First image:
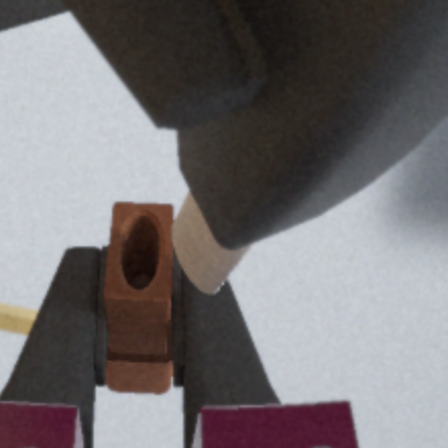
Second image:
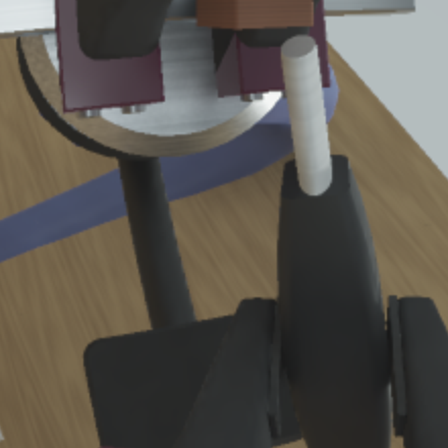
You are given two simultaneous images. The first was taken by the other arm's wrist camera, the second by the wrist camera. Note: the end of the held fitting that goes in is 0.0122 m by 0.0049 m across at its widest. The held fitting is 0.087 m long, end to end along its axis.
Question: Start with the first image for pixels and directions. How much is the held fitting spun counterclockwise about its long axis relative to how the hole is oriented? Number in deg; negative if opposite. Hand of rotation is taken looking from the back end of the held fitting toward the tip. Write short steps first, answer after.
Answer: Across its tip, its midline runs from (177, 223) to (211, 292)
Matched to the hole, that would run from (195, 222) to (193, 295)
So it's rolled about 27° counterclockwise
Answer: 27
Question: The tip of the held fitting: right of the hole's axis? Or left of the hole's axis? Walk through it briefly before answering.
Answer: Tip at (194, 257), hole at (140, 249)
Gap along the axis ≈ 3.1 mm
Pushed straight in, it lands at (192, 268)
Its miss has a component of 53.3 px right
Scale that way ≈ 6.86 px/mm
Offset = 53.3 / 6.86 = 7.8 mm
Answer: Right
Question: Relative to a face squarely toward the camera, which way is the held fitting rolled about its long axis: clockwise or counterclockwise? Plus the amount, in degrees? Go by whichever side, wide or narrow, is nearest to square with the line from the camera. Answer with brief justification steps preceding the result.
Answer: Across its tip, its midline runs from (177, 223) to (211, 292)
Square to the camera, that would run from (160, 237) to (228, 278)
So it's rolled about 36° clockwise
Answer: Clockwise, 36°
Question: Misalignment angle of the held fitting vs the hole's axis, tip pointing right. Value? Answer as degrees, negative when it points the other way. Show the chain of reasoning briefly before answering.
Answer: Tip at (194, 257)
30 mm back along its center line: (262, 142)
If it were straight, that would be at (211, 110)
The difference has a component of 50.6 px right
At about 9.59 px/mm, that's 50.6 / 9.59 = 5.3 mm
Its back end leans asin(5.3 / 30) = 10° that way, so its tip points left
Answer: -10
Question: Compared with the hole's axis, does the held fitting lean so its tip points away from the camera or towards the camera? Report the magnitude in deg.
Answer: Away, 7°
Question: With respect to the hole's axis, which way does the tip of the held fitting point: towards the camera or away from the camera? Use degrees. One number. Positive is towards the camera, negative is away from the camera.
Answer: -7
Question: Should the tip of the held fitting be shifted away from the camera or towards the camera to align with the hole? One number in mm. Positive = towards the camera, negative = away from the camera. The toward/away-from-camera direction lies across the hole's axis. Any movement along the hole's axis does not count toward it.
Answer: -2.8
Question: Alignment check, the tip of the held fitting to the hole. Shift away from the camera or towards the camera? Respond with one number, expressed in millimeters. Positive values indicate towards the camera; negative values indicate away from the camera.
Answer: -2.8
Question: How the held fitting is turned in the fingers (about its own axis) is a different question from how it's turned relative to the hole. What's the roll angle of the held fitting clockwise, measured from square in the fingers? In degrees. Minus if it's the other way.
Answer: 1
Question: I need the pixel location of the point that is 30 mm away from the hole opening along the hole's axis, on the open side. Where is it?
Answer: (139, 107)
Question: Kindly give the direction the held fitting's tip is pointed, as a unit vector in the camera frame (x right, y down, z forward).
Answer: [-0.14, 0.59, 0.80]
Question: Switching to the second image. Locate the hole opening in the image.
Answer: (251, 25)
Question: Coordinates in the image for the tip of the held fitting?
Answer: (298, 45)
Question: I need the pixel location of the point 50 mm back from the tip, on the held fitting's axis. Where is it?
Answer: (337, 336)
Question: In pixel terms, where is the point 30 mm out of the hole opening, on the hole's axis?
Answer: (259, 252)
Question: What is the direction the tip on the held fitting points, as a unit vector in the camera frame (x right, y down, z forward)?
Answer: [-0.11, -0.90, -0.42]
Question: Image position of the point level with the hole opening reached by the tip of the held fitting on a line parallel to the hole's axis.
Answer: (297, 22)
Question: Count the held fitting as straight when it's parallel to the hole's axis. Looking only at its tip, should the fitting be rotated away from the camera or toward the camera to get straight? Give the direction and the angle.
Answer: Away from the camera, 10°
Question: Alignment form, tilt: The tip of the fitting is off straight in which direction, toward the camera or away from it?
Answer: The tip is off straight by 10° toward the camera.
